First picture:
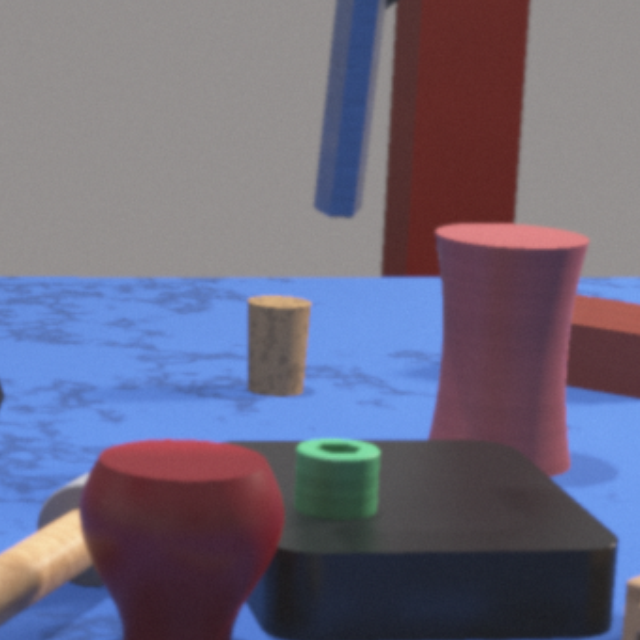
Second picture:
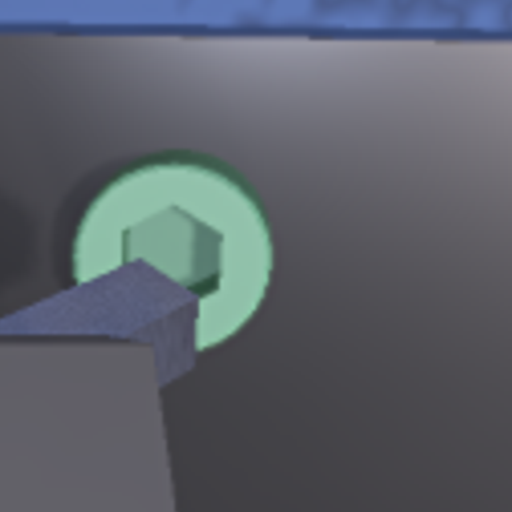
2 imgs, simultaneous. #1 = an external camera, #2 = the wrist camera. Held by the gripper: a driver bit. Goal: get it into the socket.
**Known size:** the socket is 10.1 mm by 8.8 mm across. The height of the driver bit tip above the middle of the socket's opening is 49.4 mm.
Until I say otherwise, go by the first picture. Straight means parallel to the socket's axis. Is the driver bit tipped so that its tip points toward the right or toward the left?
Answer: Its tip points toward the left.

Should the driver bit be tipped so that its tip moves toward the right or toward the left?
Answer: Its tip should move toward the right.

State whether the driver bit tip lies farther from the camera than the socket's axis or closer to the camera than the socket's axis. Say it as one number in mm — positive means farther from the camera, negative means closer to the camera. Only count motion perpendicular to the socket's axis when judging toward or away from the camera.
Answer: -0.9

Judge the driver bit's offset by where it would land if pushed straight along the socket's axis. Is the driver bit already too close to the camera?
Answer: Yes

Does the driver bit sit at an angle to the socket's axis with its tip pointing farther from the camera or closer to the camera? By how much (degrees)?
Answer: 14° farther

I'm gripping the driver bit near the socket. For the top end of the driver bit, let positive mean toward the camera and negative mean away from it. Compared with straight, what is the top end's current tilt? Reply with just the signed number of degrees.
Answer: 14
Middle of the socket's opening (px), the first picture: [338, 448]
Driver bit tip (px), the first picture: [337, 210]
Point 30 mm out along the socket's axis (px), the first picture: [345, 305]
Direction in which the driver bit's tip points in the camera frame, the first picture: [-0.11, 0.87, 0.49]
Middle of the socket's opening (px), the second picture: [171, 259]
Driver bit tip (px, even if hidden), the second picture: [139, 325]
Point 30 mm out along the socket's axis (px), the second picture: [155, 317]
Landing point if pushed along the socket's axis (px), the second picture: [169, 228]
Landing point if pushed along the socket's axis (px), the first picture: [325, 448]

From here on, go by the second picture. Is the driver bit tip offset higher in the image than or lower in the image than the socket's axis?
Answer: Higher

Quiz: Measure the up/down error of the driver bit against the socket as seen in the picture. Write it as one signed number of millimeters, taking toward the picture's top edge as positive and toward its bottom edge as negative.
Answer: +2.9 mm
